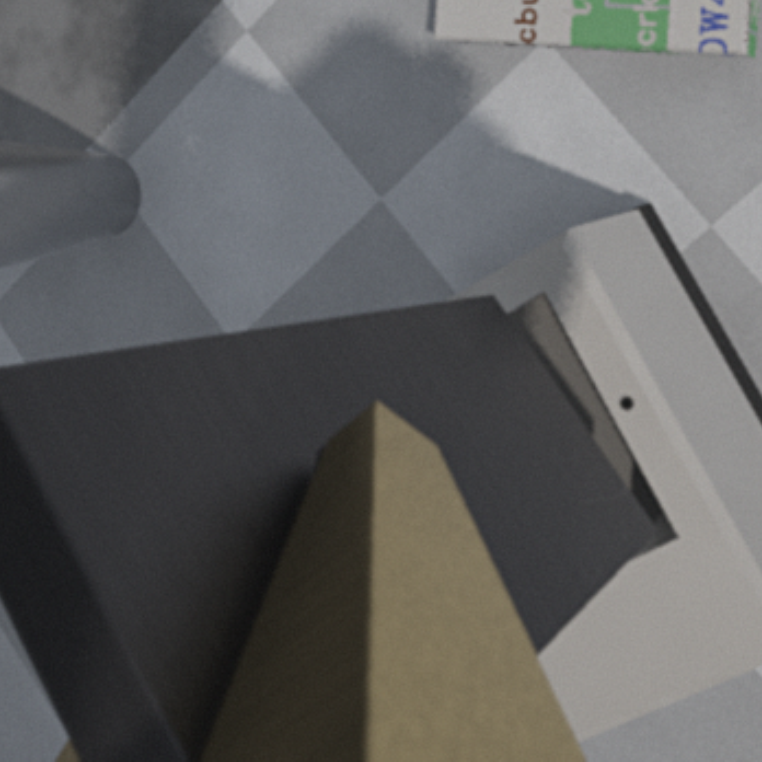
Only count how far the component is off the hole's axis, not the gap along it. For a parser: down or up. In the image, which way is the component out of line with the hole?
up

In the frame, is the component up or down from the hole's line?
It's up from the line in the frame.

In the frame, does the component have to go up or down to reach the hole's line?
It has to go down in the frame.

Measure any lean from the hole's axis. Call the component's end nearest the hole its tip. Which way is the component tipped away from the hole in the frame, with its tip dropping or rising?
dropping

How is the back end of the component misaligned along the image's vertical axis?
Tilted up

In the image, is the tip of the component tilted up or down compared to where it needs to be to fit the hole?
down

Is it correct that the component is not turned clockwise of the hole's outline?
Yes

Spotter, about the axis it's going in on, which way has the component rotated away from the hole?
Counterclockwise

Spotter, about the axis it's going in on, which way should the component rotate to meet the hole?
Clockwise
